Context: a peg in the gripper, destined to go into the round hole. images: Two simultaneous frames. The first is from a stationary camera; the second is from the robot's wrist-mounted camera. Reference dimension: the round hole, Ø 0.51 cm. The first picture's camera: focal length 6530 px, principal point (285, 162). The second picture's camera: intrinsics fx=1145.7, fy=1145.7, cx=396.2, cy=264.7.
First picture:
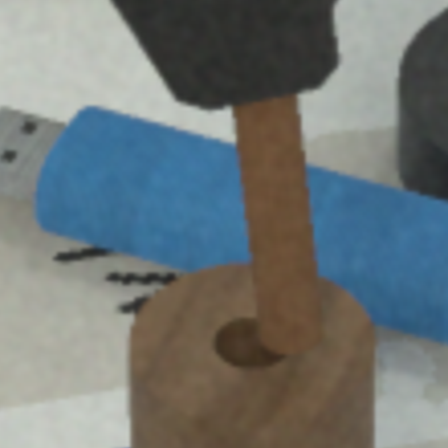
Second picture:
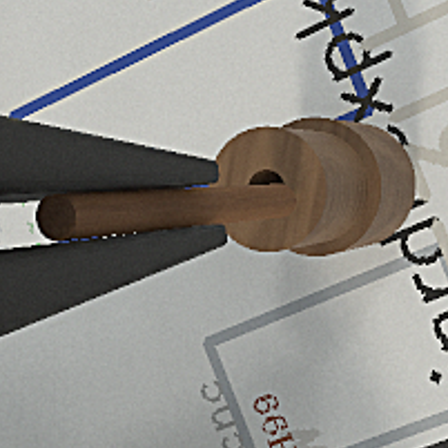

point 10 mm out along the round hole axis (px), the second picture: (237, 191)
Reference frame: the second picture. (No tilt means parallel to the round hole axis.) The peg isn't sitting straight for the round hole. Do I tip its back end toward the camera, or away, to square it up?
Toward
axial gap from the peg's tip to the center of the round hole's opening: 2.4 mm
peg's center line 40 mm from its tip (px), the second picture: (96, 214)
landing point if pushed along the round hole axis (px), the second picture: (287, 200)
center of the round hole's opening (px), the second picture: (266, 189)
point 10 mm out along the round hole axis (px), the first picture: (252, 226)
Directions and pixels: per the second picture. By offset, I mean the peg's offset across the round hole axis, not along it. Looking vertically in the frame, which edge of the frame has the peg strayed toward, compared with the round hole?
The bottom edge
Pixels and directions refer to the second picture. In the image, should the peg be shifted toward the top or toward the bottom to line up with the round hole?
Toward the top
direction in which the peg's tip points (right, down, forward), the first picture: [0.09, 0.77, 0.63]
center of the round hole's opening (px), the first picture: (252, 343)
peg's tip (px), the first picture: (291, 333)
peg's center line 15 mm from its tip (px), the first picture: (271, 154)
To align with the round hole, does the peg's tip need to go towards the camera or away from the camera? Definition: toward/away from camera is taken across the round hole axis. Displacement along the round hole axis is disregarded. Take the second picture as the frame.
away
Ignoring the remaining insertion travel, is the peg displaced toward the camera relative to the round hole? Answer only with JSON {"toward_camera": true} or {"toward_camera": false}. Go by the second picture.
{"toward_camera": true}
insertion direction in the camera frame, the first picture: [0.00, 0.77, 0.64]
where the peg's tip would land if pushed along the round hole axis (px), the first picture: (291, 360)
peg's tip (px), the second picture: (280, 200)
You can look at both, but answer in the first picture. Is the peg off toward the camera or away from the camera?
toward the camera
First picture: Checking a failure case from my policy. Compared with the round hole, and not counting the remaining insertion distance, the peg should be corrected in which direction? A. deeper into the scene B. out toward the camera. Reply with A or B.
A
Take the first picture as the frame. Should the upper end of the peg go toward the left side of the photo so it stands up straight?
No
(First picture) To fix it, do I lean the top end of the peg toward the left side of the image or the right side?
Right side
